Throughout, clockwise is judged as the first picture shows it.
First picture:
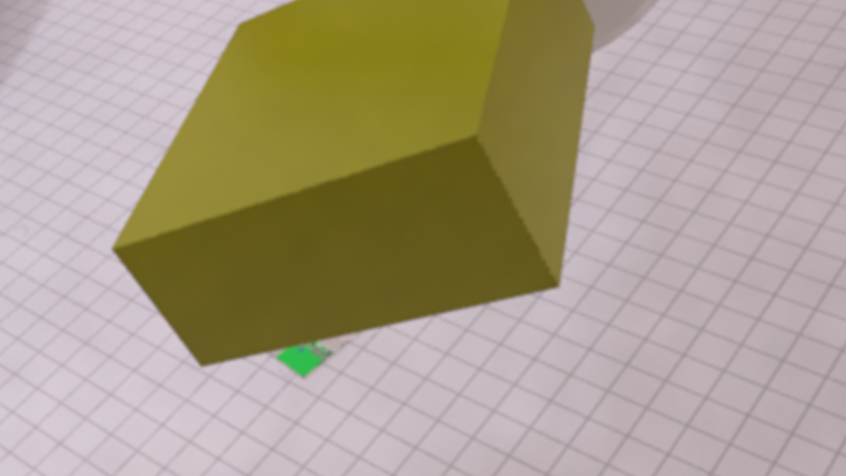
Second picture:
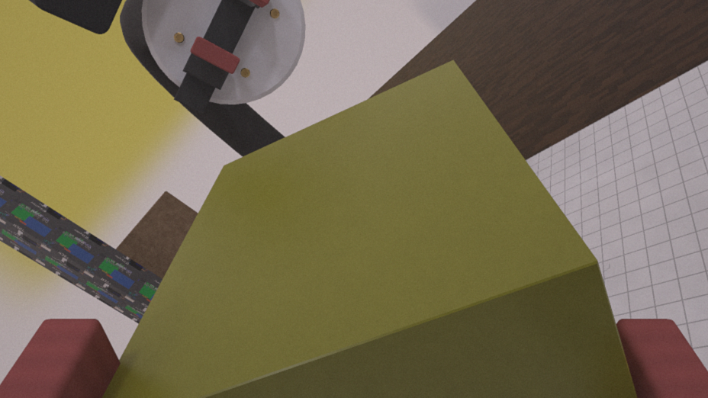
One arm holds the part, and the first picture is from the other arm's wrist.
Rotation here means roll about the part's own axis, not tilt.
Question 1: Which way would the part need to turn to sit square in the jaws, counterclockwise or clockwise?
Counterclockwise
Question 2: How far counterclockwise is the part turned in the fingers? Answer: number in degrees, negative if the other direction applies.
-26
